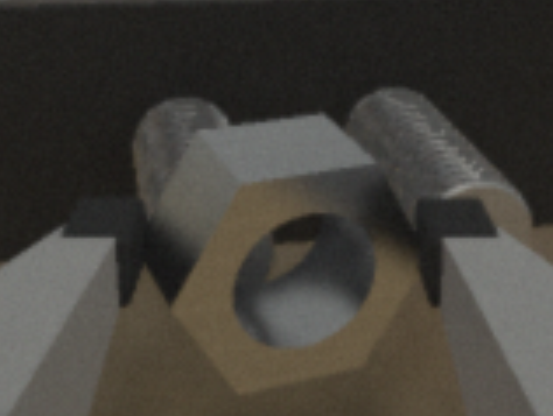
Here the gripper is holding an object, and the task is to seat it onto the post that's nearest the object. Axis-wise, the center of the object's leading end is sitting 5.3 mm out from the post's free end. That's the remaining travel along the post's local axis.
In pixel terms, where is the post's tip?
[213, 258]
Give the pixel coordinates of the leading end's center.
[258, 224]
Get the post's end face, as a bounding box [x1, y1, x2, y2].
[152, 202, 271, 311]
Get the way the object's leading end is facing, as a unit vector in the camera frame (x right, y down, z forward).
[-0.39, -0.46, 0.80]
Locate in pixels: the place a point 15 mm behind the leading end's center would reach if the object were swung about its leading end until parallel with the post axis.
[275, 269]
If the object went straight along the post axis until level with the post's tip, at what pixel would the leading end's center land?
[253, 209]
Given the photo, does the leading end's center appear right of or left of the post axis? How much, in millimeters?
right, 7.9 mm
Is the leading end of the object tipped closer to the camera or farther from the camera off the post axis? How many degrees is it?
closer, 9°
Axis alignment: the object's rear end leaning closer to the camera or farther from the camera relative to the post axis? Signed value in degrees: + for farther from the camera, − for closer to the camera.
9
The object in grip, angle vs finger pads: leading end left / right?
left
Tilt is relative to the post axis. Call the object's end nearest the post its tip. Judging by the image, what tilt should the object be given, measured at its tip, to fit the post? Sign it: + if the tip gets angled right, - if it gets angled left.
11°
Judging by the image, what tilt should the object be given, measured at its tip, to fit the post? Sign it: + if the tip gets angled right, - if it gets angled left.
11°
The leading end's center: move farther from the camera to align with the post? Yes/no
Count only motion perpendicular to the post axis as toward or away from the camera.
yes
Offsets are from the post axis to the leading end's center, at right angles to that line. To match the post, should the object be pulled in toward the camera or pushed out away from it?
Pushed out
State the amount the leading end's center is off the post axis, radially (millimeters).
9.7 mm
